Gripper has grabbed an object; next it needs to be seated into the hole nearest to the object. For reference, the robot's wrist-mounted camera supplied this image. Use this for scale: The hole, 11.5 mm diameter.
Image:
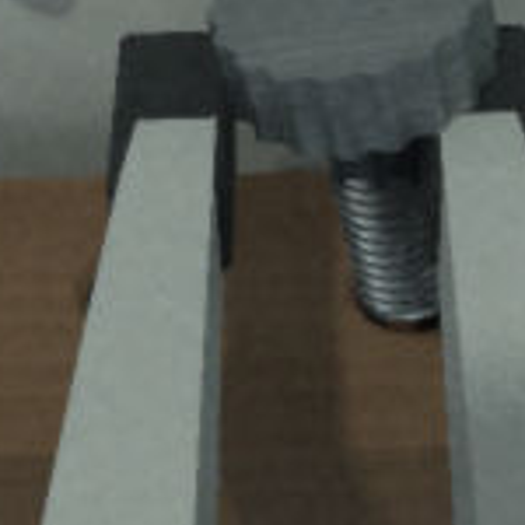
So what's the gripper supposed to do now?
Swing the object's tail end 10 degrees to the right and 6 degrees nearer to the camera, pivoting on its tip. Move the object 0.0086 m further from the camera. Then guide it straight in.
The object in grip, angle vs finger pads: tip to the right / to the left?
right
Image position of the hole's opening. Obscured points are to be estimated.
(408, 283)
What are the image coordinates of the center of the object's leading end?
(408, 286)
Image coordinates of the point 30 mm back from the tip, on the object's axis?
(357, 43)
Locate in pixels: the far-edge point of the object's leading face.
(410, 251)
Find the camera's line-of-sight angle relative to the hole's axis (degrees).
39 degrees
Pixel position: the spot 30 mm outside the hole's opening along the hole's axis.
(414, 77)
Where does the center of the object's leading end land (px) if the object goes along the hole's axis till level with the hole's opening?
(406, 350)
